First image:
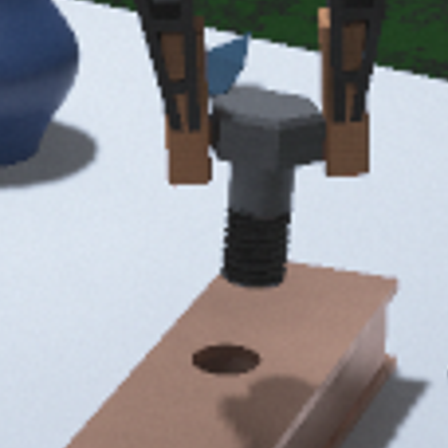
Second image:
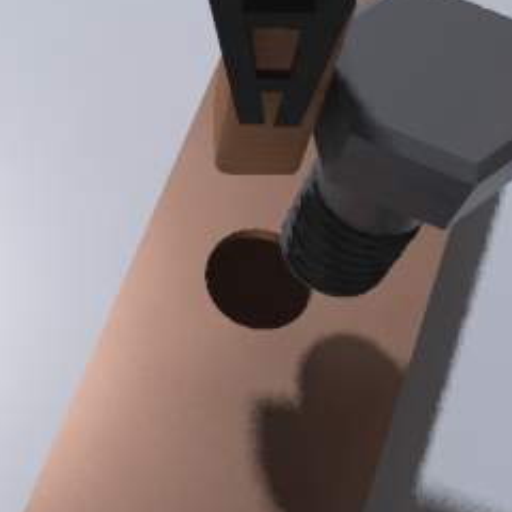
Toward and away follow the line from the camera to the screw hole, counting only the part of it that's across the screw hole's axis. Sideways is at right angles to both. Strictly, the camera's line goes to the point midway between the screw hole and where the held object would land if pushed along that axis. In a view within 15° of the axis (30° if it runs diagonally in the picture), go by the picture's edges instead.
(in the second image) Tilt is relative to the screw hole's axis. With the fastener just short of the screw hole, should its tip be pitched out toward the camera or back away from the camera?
Back away from the camera

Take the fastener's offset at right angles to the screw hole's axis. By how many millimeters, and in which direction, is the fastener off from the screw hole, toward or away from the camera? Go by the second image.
2.3 mm toward the camera

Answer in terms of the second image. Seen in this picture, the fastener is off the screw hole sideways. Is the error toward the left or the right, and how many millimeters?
Toward the right, 7.8 mm

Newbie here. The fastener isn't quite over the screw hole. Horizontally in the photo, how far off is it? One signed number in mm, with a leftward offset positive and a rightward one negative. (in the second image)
-7.8 mm

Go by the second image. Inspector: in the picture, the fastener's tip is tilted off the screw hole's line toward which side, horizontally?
Left

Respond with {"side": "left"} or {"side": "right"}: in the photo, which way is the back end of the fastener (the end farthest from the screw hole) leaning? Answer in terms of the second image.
{"side": "right"}
